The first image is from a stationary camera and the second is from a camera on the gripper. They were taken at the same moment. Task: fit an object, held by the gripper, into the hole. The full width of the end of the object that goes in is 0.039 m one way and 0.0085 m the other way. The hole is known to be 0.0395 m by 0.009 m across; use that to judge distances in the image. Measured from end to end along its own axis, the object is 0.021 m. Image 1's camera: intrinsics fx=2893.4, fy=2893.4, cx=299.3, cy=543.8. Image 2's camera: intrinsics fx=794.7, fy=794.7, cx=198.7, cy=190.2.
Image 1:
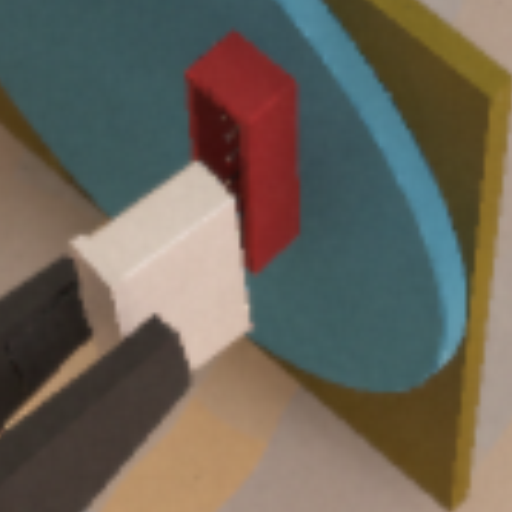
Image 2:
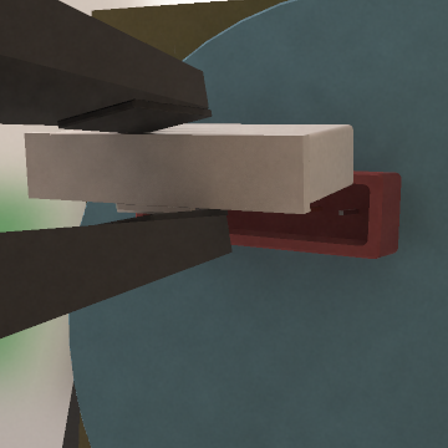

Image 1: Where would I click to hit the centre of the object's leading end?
(225, 246)
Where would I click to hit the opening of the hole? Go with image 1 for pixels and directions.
(220, 178)
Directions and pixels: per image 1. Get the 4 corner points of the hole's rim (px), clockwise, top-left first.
(192, 84), (239, 123), (246, 264), (203, 227)
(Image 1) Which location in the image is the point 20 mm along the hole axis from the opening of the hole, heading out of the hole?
(120, 266)
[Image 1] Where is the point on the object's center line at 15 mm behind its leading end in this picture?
(141, 307)
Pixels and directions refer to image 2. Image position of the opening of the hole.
(247, 206)
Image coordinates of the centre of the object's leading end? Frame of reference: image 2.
(226, 152)
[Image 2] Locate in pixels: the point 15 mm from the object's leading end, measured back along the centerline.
(176, 164)
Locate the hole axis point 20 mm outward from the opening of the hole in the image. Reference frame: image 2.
(180, 212)
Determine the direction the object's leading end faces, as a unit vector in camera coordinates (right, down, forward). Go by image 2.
[0.47, -0.15, 0.87]
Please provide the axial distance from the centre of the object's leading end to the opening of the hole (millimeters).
7.4
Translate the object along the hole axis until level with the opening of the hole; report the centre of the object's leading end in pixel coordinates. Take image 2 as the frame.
(249, 153)
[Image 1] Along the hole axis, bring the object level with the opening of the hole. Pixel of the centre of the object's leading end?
(262, 213)
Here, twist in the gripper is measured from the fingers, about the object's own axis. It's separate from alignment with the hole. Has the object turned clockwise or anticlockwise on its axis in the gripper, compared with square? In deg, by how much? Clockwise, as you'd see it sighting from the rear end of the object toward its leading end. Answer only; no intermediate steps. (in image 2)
12° clockwise
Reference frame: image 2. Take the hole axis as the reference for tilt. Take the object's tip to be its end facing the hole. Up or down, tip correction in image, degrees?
Down 7°
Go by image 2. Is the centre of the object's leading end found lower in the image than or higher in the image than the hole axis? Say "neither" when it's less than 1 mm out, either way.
higher
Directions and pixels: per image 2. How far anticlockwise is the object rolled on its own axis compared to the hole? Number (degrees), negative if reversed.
1
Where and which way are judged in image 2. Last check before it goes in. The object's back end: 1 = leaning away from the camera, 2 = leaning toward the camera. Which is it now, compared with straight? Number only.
2
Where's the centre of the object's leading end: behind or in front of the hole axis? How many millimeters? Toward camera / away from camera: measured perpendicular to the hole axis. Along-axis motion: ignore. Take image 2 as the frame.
0.6 mm in front
